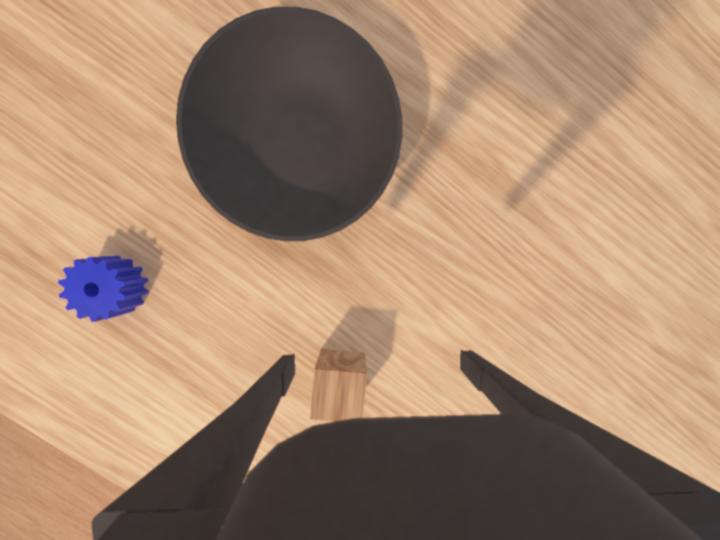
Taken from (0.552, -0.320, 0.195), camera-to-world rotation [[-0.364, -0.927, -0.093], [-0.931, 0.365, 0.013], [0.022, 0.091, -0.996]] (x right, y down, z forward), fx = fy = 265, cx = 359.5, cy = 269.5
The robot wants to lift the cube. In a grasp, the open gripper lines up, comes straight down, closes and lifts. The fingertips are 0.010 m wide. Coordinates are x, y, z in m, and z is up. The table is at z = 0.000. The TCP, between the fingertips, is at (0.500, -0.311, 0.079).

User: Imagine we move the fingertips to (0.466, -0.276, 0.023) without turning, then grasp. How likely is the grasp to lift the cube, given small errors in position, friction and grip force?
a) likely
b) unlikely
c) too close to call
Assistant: a

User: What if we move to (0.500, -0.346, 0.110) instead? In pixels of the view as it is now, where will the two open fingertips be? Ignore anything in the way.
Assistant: (374, 365) and (593, 360)
